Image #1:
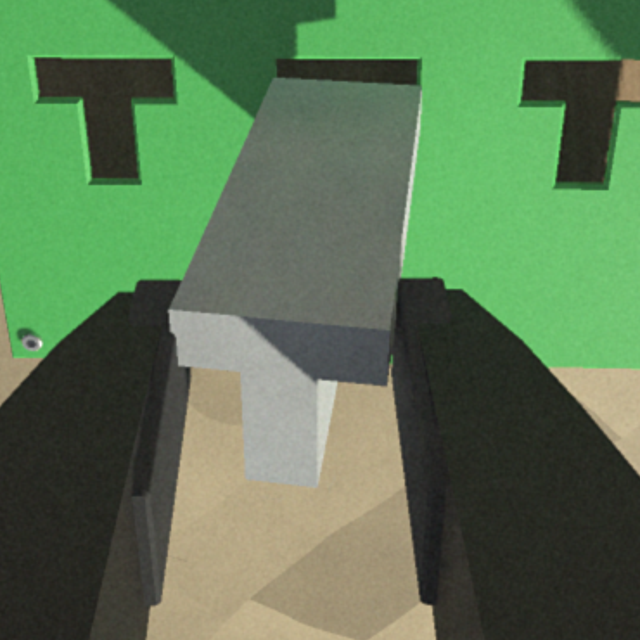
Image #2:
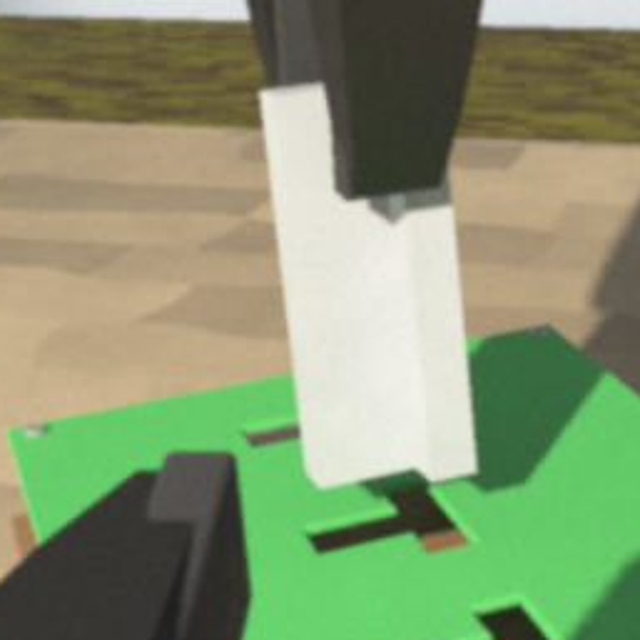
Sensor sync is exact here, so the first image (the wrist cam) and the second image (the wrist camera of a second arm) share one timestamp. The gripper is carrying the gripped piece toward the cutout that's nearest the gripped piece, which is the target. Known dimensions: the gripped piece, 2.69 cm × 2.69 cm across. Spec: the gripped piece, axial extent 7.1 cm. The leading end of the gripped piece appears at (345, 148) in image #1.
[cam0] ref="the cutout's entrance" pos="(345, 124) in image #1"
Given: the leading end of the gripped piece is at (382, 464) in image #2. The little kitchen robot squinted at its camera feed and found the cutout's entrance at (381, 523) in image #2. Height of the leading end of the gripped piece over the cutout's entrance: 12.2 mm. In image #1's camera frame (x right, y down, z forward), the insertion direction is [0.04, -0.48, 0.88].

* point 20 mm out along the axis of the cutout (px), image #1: (346, 173)
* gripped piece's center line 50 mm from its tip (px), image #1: (304, 306)
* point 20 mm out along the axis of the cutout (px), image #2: (375, 428)
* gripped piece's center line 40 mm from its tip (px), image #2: (360, 256)
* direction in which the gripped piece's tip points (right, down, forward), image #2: [0.08, 0.97, 0.25]
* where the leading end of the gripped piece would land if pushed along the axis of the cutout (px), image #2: (386, 522)
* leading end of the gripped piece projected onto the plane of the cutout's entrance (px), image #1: (345, 119)
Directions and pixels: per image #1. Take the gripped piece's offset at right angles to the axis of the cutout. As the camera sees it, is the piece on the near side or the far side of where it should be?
the near side
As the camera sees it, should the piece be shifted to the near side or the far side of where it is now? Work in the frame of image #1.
the far side
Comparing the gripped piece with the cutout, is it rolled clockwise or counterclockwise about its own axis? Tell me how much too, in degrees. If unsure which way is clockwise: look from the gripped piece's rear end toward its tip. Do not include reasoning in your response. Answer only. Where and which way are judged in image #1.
0 deg
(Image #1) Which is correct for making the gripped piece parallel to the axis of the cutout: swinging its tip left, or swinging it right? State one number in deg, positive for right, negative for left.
-7
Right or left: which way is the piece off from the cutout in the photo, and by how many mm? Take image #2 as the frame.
Right, 1.0 mm
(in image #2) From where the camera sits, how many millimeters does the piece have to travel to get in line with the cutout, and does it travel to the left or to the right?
1.0 mm, to the left
